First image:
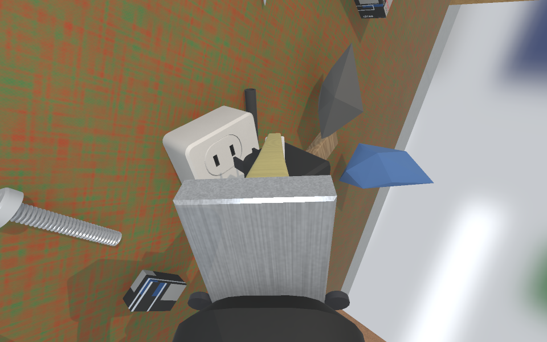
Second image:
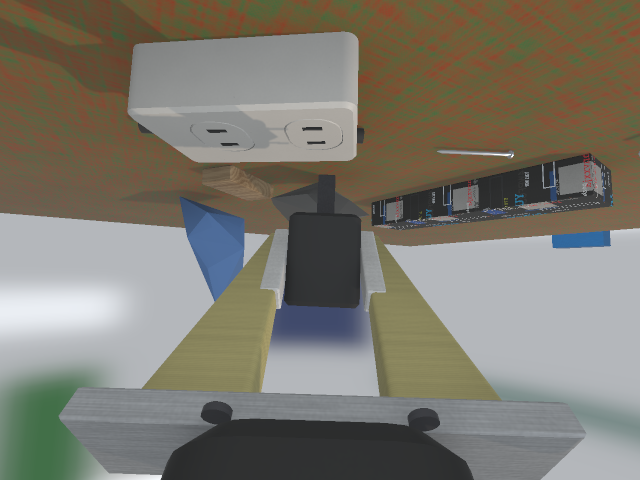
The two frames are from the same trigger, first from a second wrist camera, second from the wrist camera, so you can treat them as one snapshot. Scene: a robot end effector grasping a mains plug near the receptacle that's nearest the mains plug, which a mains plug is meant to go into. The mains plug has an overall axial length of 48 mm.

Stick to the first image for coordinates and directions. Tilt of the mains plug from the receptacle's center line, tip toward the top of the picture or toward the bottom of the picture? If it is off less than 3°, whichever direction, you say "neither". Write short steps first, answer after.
Tip at (244, 157)
10 mm back along its center line: (255, 163)
If it were straight, that would be at (256, 162)
The difference has a component of 1.5 px toward the bottom of the picture
At about 1.91 px/mm, that's 1.5 / 1.91 = 0.8 mm
Its tail end leans asin(0.8 / 10) = 5° that way, so its tip points toward the top of the picture
Answer: up
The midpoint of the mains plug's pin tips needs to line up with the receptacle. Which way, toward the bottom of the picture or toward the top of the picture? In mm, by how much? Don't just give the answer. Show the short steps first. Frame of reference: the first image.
Tip at (244, 157), receptacle at (224, 155)
Gap along the axis ≈ 18.6 mm
Pushed straight in, it lands at (222, 147)
Its miss has a component of 6.2 px toward the top of the picture
Scale that way ≈ 1.67 px/mm
Offset = 6.2 / 1.67 = 3.7 mm
Answer: down, 3.7 mm
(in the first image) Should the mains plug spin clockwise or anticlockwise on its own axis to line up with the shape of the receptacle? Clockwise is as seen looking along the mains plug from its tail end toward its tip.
anticlockwise
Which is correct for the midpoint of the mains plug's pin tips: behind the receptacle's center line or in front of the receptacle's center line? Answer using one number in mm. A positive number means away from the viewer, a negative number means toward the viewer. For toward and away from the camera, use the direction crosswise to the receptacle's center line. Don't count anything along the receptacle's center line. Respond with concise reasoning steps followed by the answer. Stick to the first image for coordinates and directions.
The first image: tip at (244, 157), receptacle at (224, 155)
The second image: tip at (326, 181), receptacle at (314, 136)
Let g be the gap along the axis, d the offset away from the first image's camera, and s the offset downward in the first image
s ≈ -3.7 mm
In the first image it looks 9.7 mm out along the axis: 0.68 g + 0.73 d + 0.01 s = 9.7
In the second image it looks 16.7 mm out along the axis: 0.91 g + 0.31 d - 0.27 s = 16.7
Solving: g = 18.6 mm, d = -4.0 mm
Answer: -4.0
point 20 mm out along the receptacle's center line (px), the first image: (247, 166)
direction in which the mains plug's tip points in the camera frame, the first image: [-0.69, -0.39, 0.62]
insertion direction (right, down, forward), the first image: [-0.75, -0.33, 0.57]
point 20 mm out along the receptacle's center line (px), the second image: (312, 185)
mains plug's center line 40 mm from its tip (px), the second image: (322, 284)
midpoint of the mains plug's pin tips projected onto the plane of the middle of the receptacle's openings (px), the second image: (328, 136)
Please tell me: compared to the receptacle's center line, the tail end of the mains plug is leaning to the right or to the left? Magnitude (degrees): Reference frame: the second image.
left, 1°
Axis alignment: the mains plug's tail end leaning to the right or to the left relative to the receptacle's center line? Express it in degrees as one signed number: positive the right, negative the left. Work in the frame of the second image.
-1
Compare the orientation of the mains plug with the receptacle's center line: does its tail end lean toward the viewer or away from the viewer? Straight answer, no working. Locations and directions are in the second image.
toward
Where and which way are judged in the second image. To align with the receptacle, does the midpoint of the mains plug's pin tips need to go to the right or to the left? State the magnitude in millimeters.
left, 5.4 mm
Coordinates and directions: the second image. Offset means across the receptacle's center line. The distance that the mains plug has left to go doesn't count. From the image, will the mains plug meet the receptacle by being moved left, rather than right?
Yes
